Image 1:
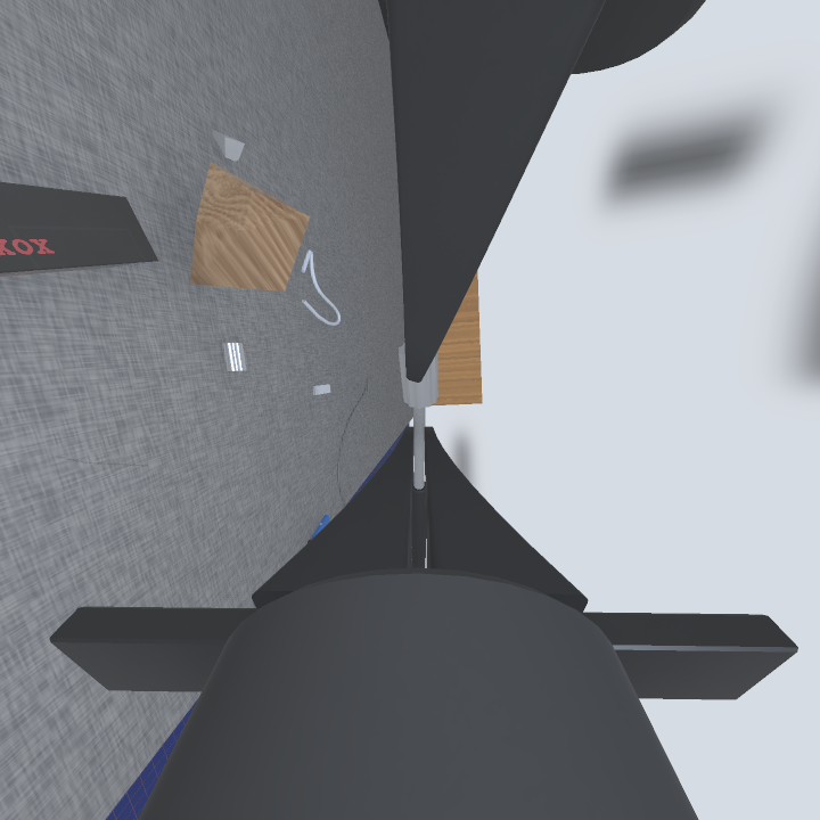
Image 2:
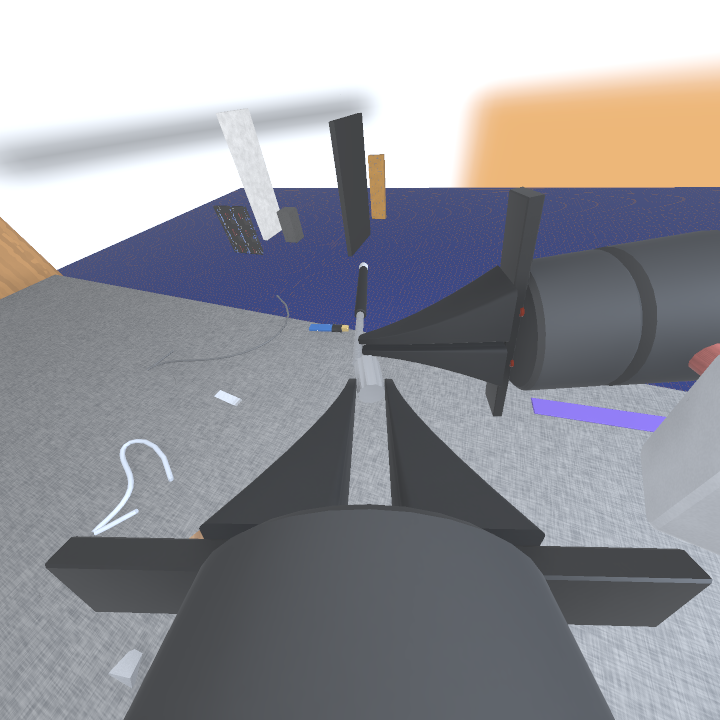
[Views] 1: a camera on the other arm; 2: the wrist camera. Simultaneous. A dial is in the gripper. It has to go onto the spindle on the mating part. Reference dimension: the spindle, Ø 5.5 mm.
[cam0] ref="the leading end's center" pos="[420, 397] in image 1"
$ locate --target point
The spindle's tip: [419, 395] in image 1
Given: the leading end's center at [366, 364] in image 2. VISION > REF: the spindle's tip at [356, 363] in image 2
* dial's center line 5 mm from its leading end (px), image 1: [420, 387]
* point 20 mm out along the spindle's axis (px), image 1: [419, 352]
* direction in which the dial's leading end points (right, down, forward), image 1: [0.06, 0.77, 0.64]
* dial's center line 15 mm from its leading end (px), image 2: [369, 383]
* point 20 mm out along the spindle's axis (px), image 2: [355, 388]
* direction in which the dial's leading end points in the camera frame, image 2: [-0.11, -0.65, 0.75]
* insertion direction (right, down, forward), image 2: [0.02, -0.63, 0.77]
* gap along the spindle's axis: 2.6 mm
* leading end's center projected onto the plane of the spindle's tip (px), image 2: [366, 361]
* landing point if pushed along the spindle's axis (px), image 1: [420, 402]
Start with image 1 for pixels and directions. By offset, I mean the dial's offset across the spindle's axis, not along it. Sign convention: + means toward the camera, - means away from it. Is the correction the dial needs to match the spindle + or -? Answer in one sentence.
The correction is -.
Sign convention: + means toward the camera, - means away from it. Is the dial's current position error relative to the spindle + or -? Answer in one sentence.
The error is +.
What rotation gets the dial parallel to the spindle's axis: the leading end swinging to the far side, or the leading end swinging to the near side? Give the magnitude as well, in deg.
7° to the near side
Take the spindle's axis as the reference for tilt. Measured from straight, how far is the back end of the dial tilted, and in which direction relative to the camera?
7°, toward the camera
